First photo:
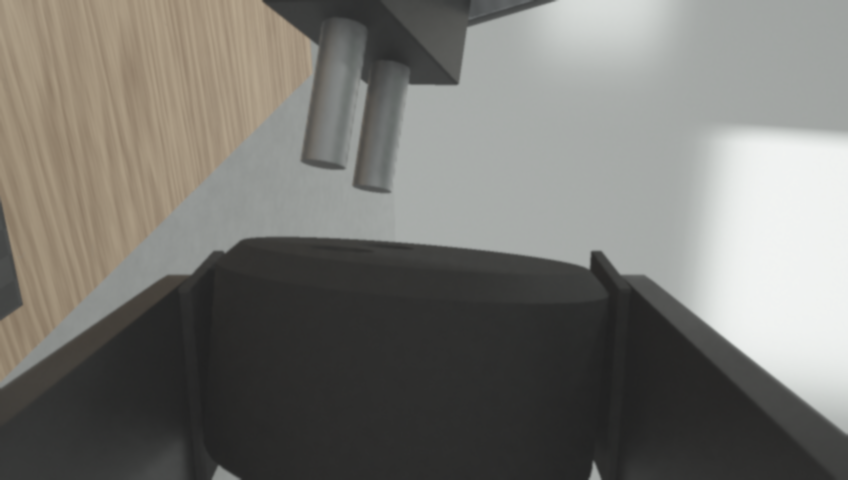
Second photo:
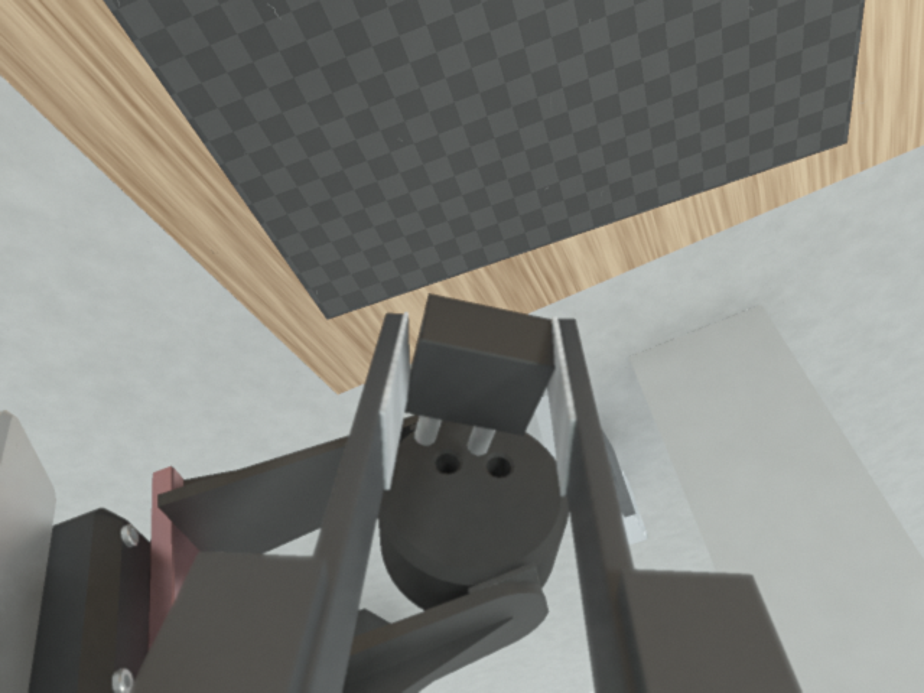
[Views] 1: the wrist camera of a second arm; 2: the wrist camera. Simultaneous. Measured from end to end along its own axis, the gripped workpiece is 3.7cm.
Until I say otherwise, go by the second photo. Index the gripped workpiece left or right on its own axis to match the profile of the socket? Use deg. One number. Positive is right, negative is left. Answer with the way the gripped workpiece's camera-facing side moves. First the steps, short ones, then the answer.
Across its leading end, its midline runs from (415, 434) to (487, 448)
Matched to the socket, that would run from (415, 435) to (487, 447)
So it's rolled about 2° left
Answer: 2
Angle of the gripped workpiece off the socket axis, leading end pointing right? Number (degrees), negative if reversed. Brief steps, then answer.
Leading end at (451, 441)
30 mm back along its center line: (482, 352)
If it were straight, that would be at (457, 348)
The difference has a component of 25.6 px right
At about 5.2 px/mm, that's 25.6 / 5.2 = 4.9 mm
Its back end leans asin(4.9 / 30) = 9° that way, so its leading end points left
Answer: -9
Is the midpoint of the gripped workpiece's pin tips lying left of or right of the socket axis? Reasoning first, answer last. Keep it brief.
Leading end at (451, 441), socket at (473, 463)
Gap along the axis ≈ 7.9 mm
Pushed straight in, it lands at (450, 461)
Its miss has a component of 23.1 px left
Scale that way ≈ 4.3 px/mm
Offset = 23.1 / 4.3 = 5.4 mm
Answer: Left
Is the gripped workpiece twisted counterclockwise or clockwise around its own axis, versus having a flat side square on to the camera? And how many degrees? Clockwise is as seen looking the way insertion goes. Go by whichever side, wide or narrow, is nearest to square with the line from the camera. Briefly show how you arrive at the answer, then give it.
Across its leading end, its midline runs from (415, 434) to (487, 448)
Square to the camera, that would run from (416, 429) to (486, 453)
So it's rolled about 11° counterclockwise
Answer: Counterclockwise, 11°
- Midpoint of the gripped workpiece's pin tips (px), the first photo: (349, 177)
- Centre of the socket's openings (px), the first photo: (365, 247)
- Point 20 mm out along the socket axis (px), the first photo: (378, 76)
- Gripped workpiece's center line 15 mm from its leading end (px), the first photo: (369, 47)
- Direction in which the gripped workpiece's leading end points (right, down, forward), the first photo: [-0.14, 0.98, -0.10]
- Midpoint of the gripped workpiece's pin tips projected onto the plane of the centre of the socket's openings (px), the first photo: (343, 248)
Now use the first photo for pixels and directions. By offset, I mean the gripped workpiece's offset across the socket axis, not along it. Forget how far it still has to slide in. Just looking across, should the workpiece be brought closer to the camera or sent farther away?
farther away
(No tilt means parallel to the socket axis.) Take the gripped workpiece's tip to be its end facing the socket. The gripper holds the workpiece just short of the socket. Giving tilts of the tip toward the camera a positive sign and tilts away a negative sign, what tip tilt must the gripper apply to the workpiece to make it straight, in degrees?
-8°
